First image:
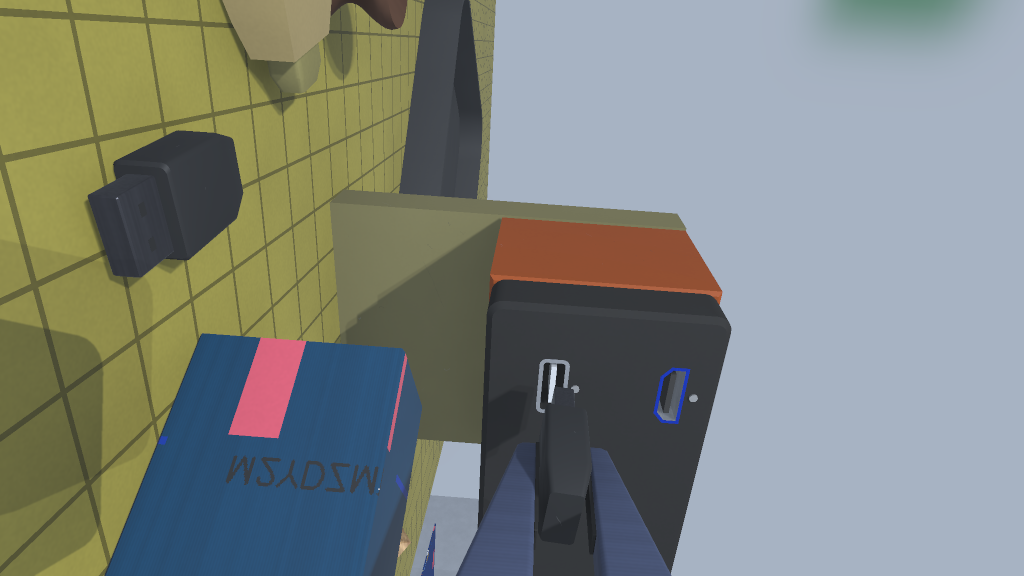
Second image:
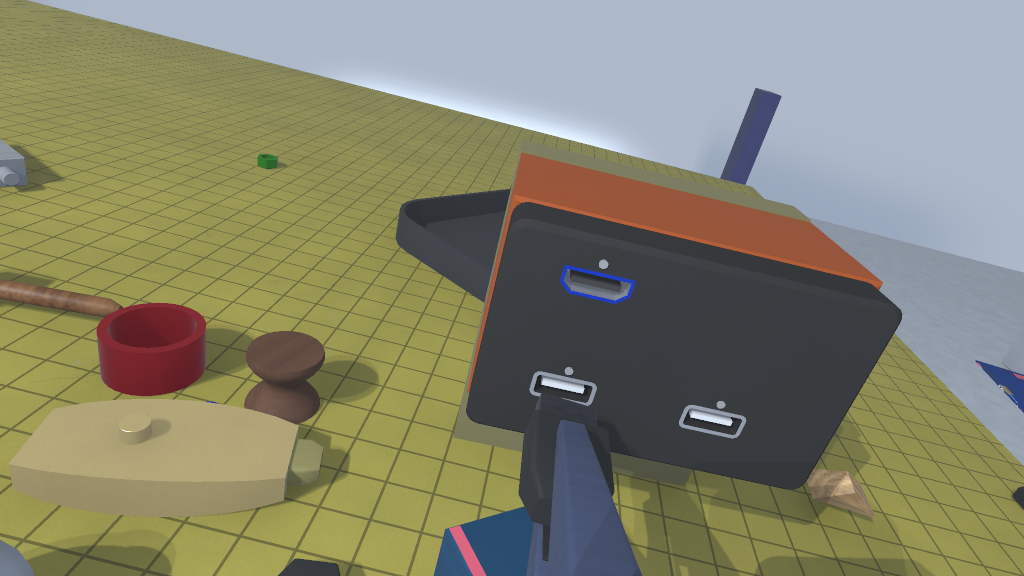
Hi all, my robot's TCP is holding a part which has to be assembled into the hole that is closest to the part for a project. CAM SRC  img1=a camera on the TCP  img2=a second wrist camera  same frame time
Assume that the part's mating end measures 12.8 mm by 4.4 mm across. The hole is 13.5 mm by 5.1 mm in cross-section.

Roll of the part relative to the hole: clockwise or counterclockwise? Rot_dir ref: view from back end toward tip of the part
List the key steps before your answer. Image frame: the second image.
Across its tip, its midline runs from (538,398) to (592,415)
Matched to the hole, that would run from (537,400) to (593,413)
So it's rolled about 5° clockwise
So: Clockwise

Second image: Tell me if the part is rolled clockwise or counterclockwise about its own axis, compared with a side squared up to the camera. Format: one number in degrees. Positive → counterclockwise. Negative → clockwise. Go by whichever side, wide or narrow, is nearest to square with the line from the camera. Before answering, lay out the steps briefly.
Across its tip, its midline runs from (538,398) to (592,415)
Square to the camera, that would run from (537,406) to (594,407)
So it's rolled about 20° clockwise
So: -20

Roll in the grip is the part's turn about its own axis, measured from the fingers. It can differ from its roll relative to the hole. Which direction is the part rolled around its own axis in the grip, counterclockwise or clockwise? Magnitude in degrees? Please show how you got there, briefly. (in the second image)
Across its tip, its midline runs from (538,398) to (592,415)
Square in the fingers, that would run from (537,400) to (593,413)
So it's rolled about 5° clockwise
So: 5° clockwise

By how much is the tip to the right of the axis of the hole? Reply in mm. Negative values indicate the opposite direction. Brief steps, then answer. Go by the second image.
Tip at (565,407), hole at (563,388)
Gap along the axis ≈ 8.9 mm
Pushed straight in, it lands at (564,383)
Its miss has a component of 1.8 px right
Scale that way ≈ 4.22 px/mm
Offset = 1.8 / 4.22 = 0.4 mm
So: 0.4

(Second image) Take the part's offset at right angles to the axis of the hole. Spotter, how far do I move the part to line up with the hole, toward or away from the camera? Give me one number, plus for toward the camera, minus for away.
-1.4 mm

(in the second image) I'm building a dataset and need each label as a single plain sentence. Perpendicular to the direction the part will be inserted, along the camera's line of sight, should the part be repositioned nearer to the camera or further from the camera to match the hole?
It should be repositioned further from the camera.
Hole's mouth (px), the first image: (552,387)
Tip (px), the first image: (559,410)
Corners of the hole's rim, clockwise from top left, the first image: (544,362), (565,363), (560,410), (539,409)
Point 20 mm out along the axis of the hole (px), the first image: (553,443)
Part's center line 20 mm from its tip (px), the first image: (560,473)
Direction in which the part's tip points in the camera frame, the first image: [0.05, -0.41, 0.91]
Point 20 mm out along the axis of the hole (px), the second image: (565,445)
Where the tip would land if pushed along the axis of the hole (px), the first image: (558,387)
